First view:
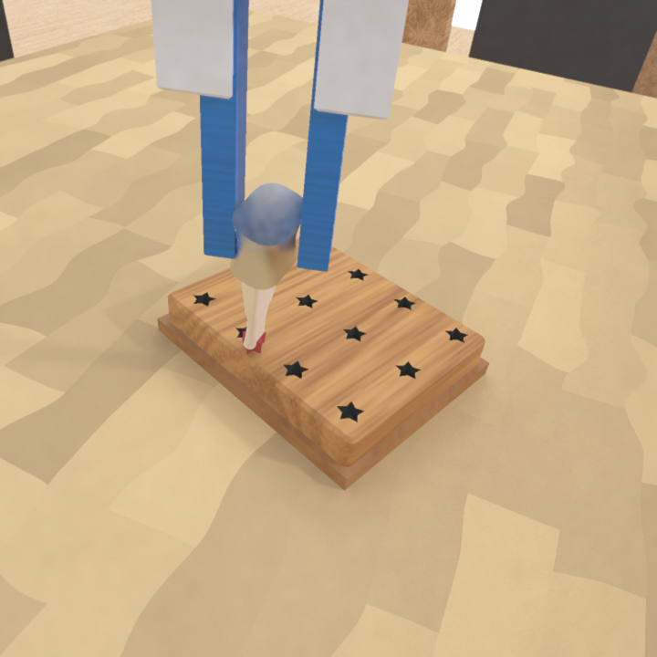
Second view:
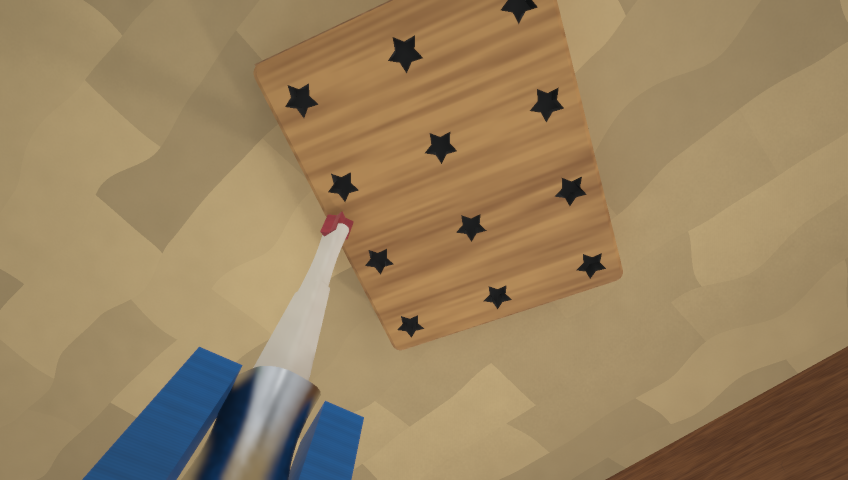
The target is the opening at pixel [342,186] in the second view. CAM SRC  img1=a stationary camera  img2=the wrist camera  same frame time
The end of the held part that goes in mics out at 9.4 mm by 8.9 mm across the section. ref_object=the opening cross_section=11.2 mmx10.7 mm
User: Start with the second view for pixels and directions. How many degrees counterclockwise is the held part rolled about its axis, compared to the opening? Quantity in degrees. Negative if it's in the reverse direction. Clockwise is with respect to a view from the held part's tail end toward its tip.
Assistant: +15
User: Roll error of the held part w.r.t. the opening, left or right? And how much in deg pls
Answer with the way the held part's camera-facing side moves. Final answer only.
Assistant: Left, 15°
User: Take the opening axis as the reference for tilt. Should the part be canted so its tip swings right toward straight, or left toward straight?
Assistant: Left
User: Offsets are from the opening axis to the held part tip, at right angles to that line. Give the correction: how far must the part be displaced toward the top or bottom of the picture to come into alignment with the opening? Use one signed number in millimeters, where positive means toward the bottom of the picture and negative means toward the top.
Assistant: -11.9 mm
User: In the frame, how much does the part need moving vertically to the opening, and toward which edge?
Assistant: 11.9 mm, toward the top edge
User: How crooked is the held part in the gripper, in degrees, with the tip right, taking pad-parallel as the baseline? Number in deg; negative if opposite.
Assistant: -6
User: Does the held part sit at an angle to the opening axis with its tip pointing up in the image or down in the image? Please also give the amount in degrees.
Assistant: Up, 21°
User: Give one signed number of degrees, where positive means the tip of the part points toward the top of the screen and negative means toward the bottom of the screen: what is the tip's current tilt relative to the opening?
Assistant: 21
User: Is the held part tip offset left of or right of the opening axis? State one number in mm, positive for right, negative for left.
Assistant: -1.2
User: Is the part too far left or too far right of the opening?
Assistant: left
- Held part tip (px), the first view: [253, 345]
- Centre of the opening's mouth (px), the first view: [246, 332]
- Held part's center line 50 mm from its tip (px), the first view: [261, 280]
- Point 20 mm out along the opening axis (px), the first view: [247, 295]
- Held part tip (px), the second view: [340, 220]
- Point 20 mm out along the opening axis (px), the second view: [329, 202]
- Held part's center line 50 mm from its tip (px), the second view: [291, 342]
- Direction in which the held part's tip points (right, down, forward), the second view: [0.10, -0.68, 0.73]
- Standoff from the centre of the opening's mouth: 2.6 mm
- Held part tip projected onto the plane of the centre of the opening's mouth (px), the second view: [342, 218]
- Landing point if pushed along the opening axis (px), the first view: [253, 350]
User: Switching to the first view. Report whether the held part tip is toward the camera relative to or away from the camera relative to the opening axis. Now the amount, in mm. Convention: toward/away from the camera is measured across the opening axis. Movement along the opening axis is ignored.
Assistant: Toward, 11.6 mm
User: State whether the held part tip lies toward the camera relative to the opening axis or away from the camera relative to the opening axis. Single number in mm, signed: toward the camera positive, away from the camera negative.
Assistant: +11.6
